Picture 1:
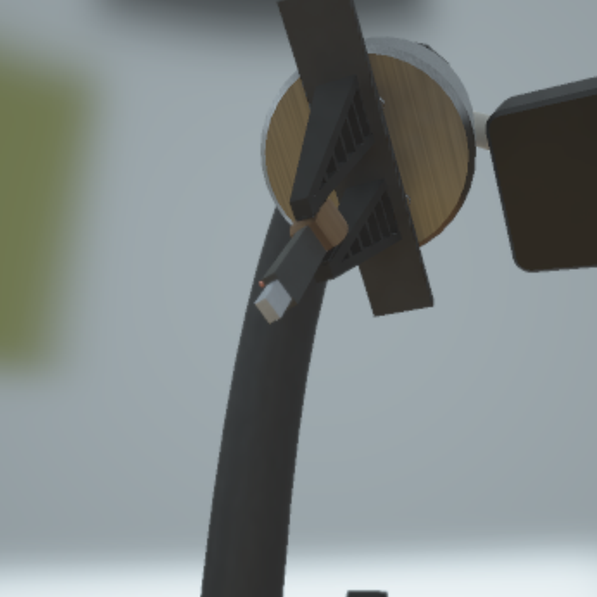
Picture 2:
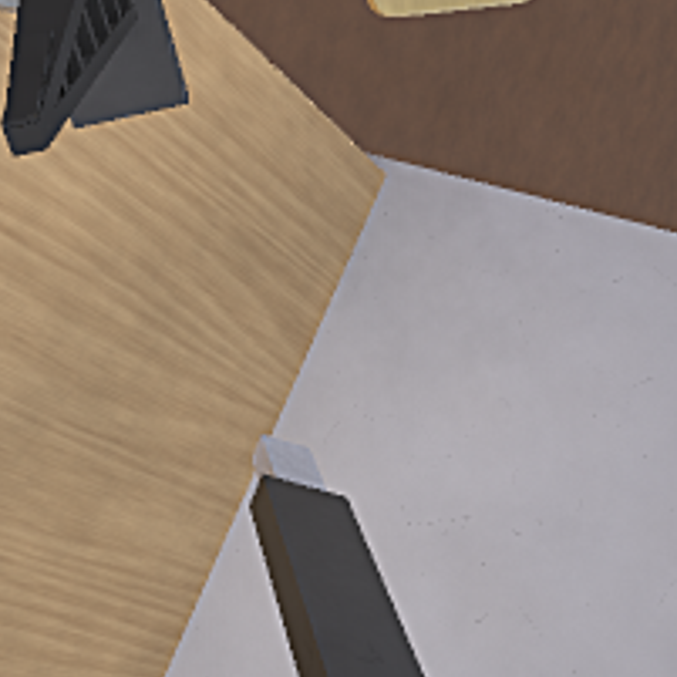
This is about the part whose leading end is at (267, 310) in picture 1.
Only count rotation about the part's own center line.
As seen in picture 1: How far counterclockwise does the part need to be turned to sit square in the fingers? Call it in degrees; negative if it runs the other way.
-17
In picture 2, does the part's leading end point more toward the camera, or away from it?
away
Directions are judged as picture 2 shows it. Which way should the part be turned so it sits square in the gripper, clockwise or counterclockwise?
counterclockwise
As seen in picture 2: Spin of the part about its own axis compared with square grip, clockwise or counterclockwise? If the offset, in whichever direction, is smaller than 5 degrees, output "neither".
clockwise
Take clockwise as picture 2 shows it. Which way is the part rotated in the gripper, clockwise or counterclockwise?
clockwise
